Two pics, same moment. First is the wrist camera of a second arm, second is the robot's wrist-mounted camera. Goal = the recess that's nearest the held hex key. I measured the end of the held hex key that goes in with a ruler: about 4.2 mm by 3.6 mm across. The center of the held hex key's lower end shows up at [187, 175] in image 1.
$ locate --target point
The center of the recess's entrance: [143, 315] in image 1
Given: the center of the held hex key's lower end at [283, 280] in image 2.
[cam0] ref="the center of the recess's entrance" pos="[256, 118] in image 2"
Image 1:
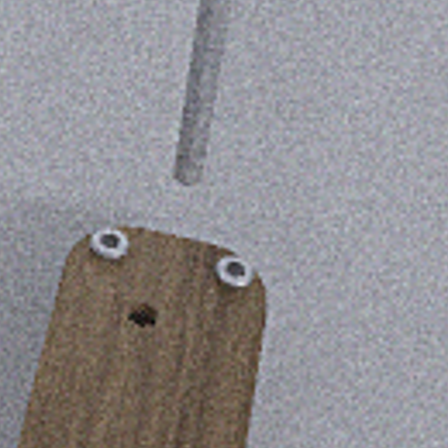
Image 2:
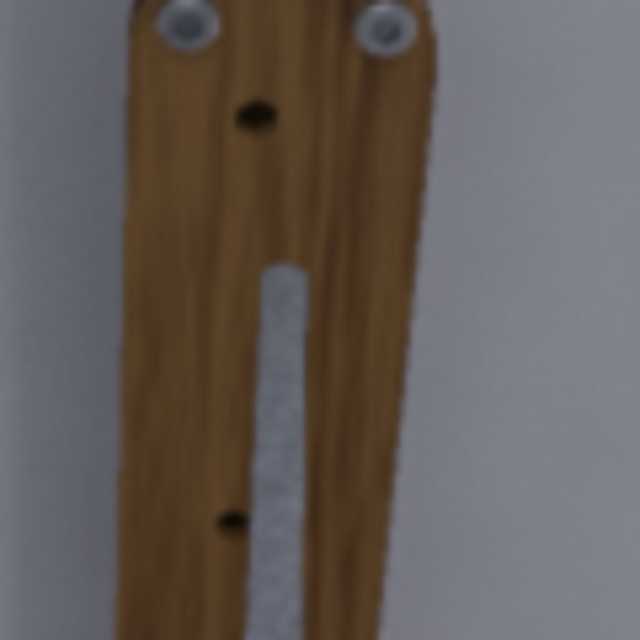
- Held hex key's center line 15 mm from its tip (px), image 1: [201, 89]
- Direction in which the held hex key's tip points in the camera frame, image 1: [-0.02, 0.62, 0.78]
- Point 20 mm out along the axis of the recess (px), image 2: [265, 238]
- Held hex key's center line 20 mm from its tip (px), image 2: [279, 440]
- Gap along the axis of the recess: 27.2 mm
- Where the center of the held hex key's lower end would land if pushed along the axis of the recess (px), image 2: [269, 111]
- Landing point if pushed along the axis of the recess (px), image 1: [152, 312]

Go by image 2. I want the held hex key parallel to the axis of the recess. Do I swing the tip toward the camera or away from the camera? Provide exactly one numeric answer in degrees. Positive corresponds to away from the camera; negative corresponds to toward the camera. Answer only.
0.8

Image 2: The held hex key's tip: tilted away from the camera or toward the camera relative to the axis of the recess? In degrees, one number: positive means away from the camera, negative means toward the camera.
-0.8

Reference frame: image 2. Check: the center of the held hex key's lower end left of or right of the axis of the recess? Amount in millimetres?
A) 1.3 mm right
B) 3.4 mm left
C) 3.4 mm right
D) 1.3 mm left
A

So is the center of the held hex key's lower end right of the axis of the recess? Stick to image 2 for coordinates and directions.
Yes

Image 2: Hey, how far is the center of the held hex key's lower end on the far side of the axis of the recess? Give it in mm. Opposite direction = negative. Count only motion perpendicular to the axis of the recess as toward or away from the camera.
-0.7

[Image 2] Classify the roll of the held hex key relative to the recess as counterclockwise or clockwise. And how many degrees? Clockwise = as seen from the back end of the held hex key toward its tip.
Hard to tell from this view: somewhere between 24.0 degrees clockwise and 10.0 degrees counterclockwise. I'd look again from closer, or from another side.

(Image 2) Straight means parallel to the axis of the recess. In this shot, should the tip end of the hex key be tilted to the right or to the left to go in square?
It should be tilted to the left.

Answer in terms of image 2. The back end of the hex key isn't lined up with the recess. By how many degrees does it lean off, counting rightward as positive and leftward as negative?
-3.9°

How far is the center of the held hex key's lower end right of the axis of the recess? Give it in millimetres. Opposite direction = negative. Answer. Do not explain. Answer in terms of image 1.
1.1

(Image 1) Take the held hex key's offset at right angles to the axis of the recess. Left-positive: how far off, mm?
-1.1 mm
